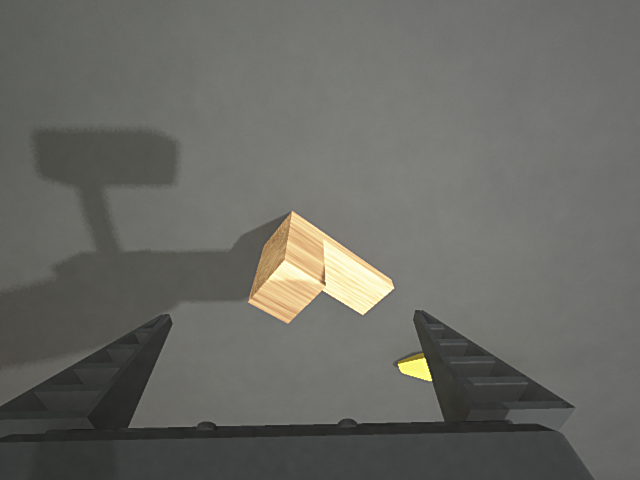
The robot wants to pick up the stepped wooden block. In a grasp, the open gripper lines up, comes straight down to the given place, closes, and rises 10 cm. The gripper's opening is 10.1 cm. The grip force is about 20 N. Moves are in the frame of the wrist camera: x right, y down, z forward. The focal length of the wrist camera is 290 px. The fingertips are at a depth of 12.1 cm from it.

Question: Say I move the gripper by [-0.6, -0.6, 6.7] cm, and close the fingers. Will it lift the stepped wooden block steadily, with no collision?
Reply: Yes

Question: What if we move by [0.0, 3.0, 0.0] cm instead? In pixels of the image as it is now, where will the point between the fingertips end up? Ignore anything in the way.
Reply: [293, 388]

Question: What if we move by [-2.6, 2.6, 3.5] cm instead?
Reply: [251, 347]
